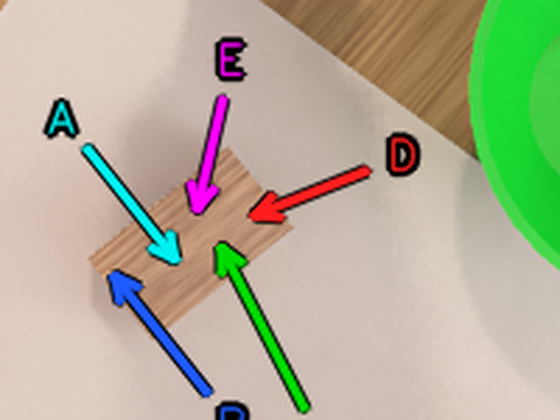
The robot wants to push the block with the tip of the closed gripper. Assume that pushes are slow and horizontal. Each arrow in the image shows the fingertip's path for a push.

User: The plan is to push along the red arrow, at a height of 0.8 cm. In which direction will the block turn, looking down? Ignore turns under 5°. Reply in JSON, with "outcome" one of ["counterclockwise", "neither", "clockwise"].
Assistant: {"outcome": "neither"}
